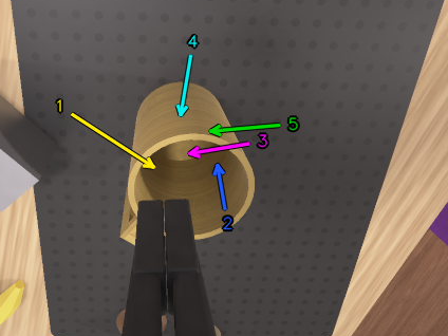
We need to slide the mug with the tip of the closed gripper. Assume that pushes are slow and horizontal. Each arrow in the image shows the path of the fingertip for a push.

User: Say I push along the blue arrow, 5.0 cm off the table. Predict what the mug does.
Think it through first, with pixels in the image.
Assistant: The push goes from [224, 208] to [217, 165].
In the image, it goes mostly up.
The center of mass is at [178, 153]. Projected to the push's height, it's at [179, 162].
The push's line passes right of the center of mass.
Pushing up, right of the center of mass, turns it counterclockwise.
Answer: It slides, and turns counterclockwise by about 30° (seen from above).
